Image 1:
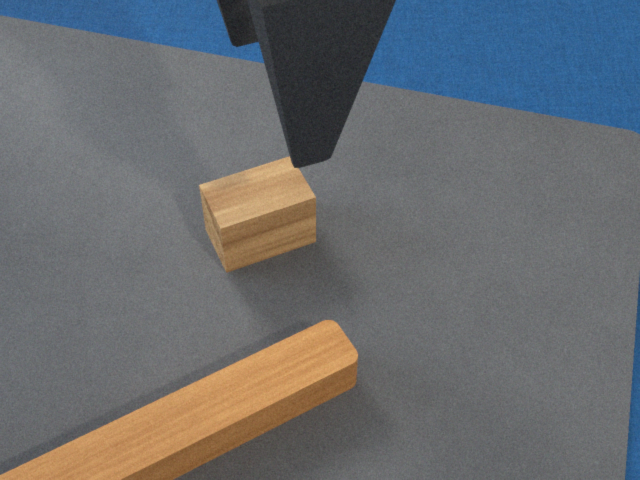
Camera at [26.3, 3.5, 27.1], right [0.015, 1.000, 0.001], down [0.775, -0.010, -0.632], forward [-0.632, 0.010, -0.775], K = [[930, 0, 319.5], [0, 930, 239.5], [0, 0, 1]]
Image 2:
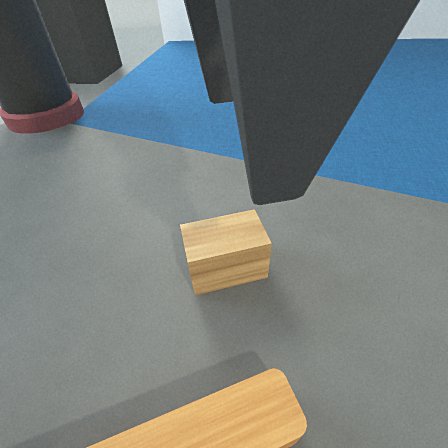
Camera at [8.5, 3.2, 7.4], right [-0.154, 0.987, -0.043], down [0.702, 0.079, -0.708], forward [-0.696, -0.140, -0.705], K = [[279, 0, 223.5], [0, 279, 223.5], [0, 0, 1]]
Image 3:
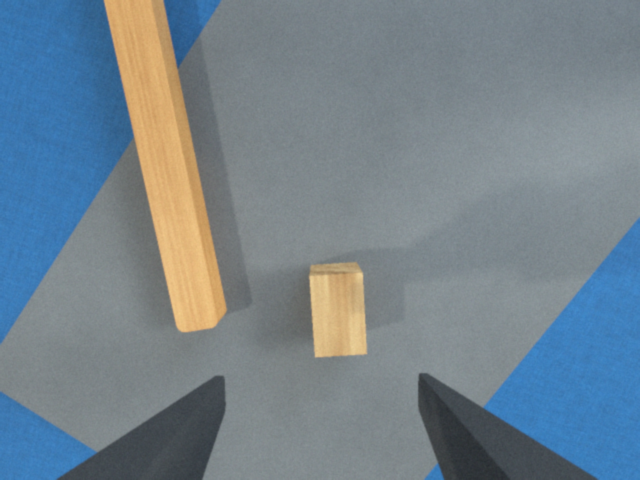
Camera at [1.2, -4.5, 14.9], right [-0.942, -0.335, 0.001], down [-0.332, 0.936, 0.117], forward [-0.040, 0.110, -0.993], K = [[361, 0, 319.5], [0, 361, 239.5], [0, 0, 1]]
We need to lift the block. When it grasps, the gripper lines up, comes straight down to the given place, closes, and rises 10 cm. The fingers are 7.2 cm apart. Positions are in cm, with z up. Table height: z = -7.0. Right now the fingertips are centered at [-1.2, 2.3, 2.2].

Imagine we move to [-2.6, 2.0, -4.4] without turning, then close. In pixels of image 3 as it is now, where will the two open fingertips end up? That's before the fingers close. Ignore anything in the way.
[280, 331] and [410, 330]

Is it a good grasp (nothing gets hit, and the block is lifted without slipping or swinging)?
Yes.
